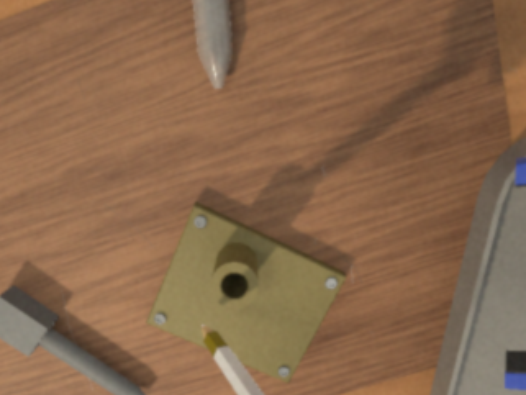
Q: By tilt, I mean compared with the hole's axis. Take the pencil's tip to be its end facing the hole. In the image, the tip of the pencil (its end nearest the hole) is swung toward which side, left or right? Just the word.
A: left
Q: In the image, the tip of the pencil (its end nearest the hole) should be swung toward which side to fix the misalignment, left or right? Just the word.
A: right
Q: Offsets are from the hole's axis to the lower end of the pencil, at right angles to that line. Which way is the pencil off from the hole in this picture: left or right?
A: left
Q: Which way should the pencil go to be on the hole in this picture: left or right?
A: right
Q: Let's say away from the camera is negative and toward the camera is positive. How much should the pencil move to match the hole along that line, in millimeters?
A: +16.3 mm
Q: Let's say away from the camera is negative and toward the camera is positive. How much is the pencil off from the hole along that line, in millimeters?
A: -16.3 mm
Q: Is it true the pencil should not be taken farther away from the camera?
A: Yes
